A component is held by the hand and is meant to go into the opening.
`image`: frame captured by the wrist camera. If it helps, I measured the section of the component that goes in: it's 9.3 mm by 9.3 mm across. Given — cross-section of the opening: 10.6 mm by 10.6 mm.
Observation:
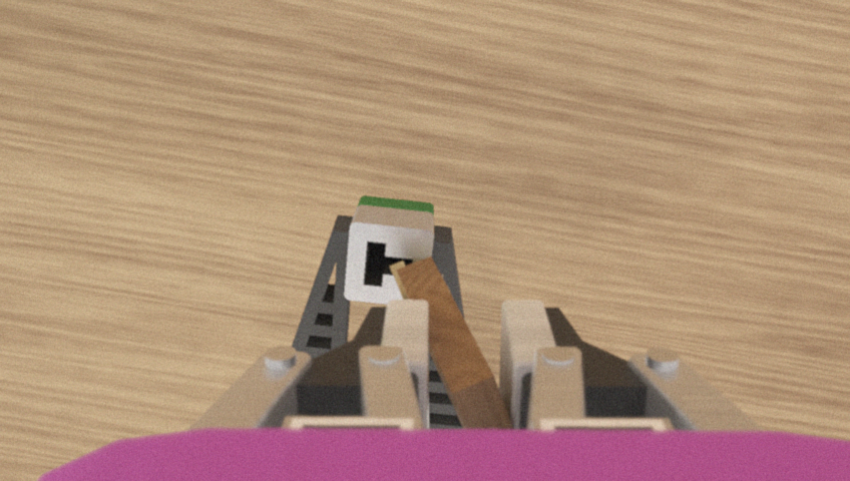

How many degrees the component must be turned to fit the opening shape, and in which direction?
25° clockwise
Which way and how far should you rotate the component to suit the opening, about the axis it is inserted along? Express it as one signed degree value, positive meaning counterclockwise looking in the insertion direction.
-25°
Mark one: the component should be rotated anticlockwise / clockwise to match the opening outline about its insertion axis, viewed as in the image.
clockwise
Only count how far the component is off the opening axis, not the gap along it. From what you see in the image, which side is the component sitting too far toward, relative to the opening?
The right
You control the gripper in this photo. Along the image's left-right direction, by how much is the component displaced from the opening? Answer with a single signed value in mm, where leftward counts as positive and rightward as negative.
-6.3 mm
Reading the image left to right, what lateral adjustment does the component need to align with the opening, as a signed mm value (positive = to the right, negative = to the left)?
-6.3 mm
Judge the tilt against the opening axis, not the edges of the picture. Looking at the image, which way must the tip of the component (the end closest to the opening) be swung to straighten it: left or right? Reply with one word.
right
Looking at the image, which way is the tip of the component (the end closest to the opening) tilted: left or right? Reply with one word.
left
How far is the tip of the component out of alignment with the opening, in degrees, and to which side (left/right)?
12 degrees, left
